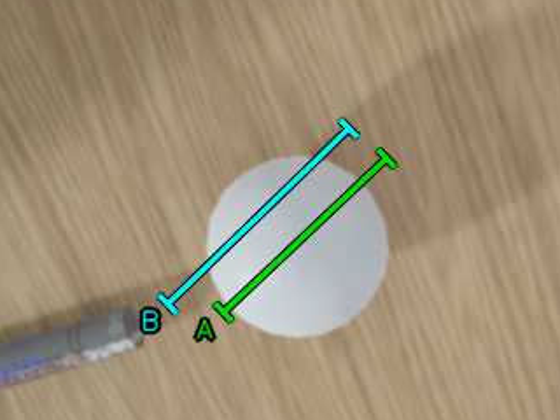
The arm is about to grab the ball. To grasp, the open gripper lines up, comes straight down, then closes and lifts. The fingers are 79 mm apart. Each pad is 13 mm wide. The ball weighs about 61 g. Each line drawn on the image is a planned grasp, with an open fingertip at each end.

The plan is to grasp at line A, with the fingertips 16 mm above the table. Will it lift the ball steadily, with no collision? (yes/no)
yes
